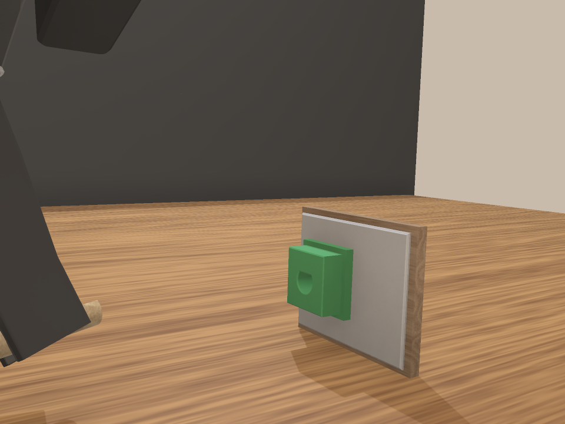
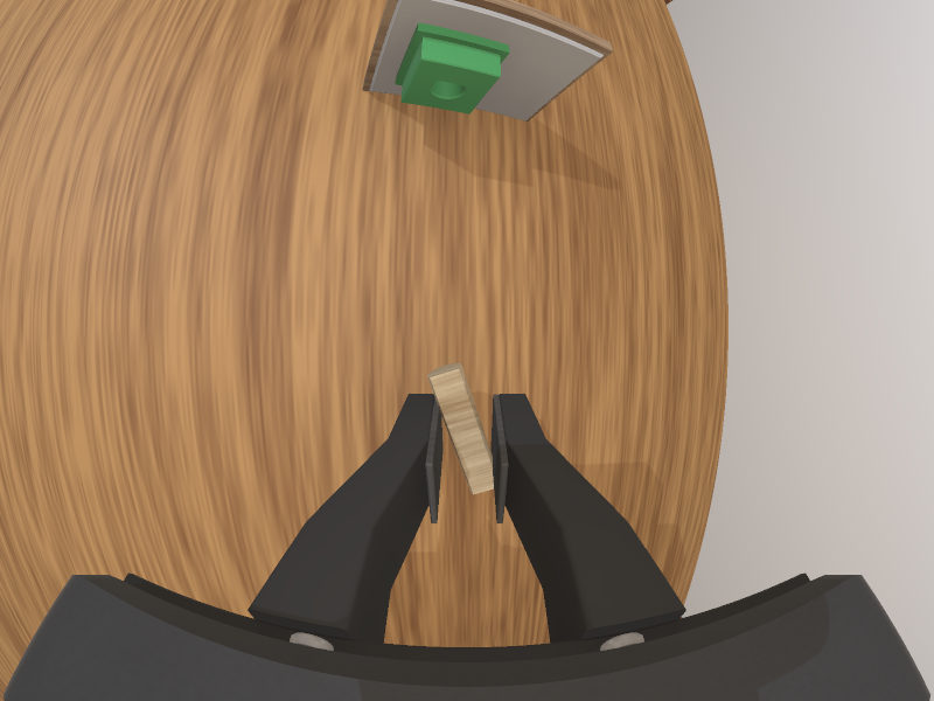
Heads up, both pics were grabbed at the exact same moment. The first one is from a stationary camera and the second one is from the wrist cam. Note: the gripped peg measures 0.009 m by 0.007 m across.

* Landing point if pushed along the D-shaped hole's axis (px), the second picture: (447, 90)
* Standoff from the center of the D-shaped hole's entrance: 78.4 mm
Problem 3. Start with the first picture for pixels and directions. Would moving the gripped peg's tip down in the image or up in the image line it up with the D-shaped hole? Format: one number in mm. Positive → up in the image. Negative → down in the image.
0.8
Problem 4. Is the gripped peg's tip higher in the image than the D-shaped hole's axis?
No
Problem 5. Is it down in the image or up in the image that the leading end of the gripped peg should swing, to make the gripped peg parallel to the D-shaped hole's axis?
Down
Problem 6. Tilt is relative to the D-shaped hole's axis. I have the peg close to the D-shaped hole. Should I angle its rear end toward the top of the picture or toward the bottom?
Top
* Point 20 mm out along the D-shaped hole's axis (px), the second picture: (446, 147)
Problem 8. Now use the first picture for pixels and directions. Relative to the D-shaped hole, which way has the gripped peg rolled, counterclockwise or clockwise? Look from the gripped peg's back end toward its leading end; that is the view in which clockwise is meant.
Counterclockwise
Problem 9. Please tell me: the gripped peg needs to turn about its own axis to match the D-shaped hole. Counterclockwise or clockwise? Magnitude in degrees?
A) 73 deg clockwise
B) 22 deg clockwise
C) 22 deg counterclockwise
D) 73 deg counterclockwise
B
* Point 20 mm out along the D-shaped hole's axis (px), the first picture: (258, 286)
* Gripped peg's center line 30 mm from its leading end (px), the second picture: (479, 470)
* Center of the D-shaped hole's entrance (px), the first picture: (304, 280)
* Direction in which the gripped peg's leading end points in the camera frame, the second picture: [-0.30, -0.93, -0.23]
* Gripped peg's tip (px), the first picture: (92, 310)
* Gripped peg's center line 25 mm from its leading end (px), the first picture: (14, 335)
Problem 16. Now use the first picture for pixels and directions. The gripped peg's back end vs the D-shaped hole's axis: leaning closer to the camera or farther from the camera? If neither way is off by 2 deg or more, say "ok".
Closer
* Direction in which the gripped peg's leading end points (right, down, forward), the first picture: [0.58, -0.14, 0.80]
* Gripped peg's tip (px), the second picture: (444, 370)
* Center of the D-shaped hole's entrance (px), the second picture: (448, 89)
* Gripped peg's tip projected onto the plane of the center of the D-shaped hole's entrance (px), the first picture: (304, 283)
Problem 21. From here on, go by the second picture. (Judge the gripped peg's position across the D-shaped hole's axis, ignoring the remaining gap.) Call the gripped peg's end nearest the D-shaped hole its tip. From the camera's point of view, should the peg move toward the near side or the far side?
Toward the near side.
